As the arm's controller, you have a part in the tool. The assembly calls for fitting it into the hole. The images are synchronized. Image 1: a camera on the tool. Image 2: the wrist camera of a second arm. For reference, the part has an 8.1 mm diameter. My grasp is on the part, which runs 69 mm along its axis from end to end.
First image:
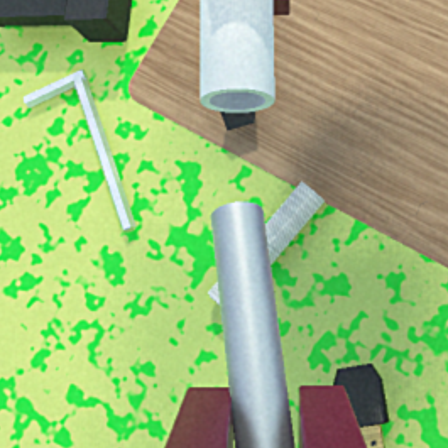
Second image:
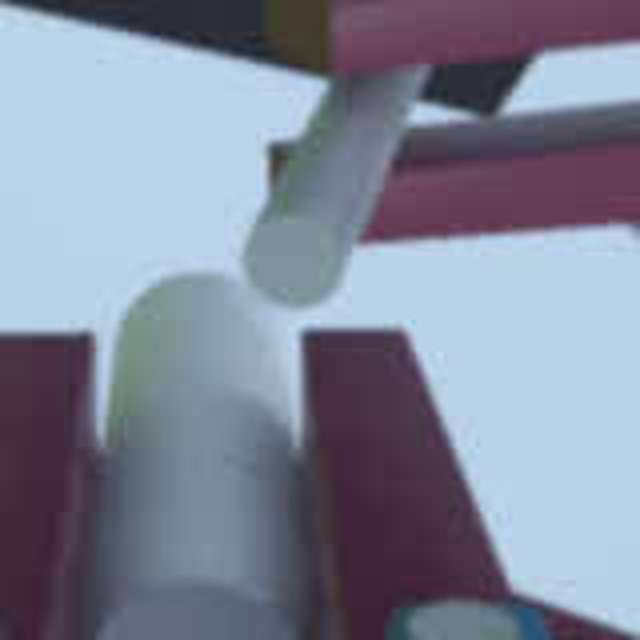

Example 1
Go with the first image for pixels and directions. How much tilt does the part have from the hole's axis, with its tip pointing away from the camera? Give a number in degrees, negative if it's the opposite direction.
13
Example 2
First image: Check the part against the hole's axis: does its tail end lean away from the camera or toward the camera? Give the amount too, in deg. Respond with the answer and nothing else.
Toward, 13°
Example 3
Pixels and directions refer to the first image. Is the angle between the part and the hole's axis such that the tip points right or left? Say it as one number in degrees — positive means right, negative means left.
-6
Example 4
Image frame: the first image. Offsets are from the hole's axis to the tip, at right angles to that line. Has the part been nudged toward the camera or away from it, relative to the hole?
Toward it
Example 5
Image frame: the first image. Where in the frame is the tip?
(237, 214)
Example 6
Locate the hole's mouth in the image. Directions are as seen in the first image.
(237, 101)
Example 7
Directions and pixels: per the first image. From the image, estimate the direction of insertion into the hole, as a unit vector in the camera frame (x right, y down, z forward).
[-0.01, -0.97, 0.26]
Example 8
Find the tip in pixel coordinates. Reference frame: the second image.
(292, 262)
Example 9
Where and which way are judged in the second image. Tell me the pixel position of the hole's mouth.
(200, 355)
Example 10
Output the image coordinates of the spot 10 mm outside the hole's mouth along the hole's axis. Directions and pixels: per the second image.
(201, 308)
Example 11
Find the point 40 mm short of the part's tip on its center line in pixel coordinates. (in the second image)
(374, 89)
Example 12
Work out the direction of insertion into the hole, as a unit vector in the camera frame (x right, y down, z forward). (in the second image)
[0.01, 0.17, -0.98]
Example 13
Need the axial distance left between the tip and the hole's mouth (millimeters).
20.7 mm
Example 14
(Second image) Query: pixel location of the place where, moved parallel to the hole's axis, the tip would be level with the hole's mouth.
(302, 354)
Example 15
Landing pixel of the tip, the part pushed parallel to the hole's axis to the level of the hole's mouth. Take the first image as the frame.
(236, 86)
